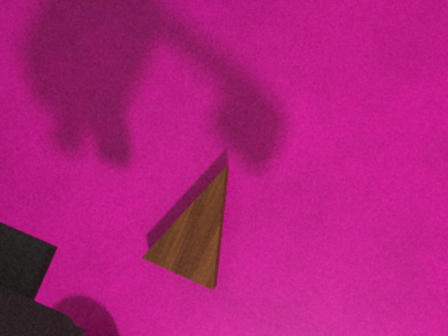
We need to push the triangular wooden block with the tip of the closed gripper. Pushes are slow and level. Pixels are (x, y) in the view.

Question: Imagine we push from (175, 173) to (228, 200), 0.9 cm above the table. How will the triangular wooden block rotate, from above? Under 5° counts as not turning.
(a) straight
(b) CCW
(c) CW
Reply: c
